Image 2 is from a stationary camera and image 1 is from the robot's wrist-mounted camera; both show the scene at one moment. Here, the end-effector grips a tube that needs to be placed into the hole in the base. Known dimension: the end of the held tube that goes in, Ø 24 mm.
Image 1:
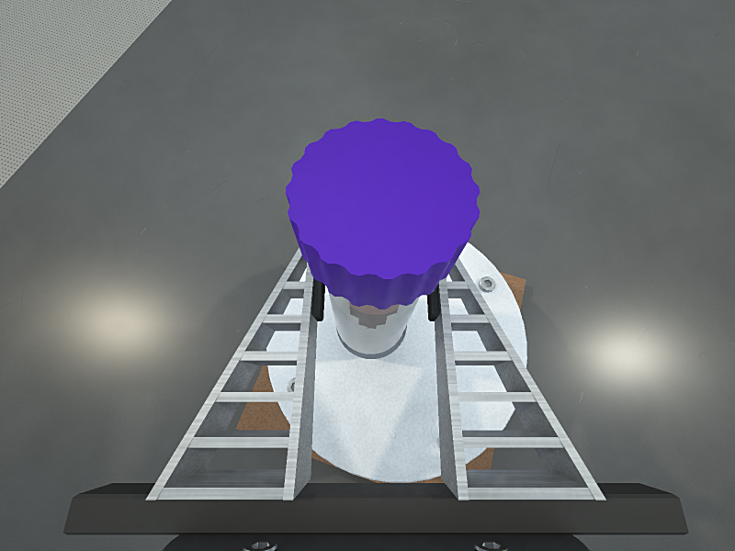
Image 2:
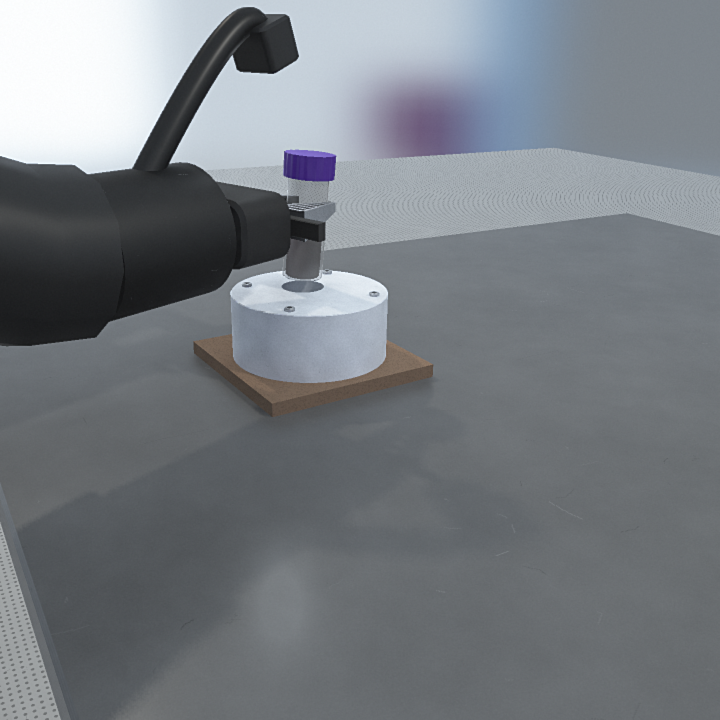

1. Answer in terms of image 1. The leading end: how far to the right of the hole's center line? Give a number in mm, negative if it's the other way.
-0.3

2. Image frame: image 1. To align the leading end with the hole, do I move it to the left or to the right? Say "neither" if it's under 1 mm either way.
neither

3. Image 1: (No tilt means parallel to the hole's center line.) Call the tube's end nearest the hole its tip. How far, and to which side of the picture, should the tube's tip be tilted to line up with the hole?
2° to the right

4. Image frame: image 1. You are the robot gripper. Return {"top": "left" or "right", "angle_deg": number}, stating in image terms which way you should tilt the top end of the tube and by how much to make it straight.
{"top": "left", "angle_deg": 2}

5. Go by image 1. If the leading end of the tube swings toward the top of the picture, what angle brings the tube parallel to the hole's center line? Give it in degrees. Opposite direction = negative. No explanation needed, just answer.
3

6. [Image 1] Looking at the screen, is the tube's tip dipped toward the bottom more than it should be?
Yes
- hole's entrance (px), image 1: (371, 322)
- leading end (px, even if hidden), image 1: (370, 319)
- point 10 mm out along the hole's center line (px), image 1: (371, 316)
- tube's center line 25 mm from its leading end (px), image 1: (373, 295)
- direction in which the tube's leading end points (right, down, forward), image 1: [-0.04, 0.41, 0.91]
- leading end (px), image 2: (302, 276)
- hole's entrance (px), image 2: (302, 286)
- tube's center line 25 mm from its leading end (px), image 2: (304, 236)
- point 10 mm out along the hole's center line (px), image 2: (302, 270)
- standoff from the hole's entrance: 6.1 mm
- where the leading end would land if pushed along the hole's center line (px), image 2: (302, 286)
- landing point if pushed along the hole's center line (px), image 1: (370, 323)
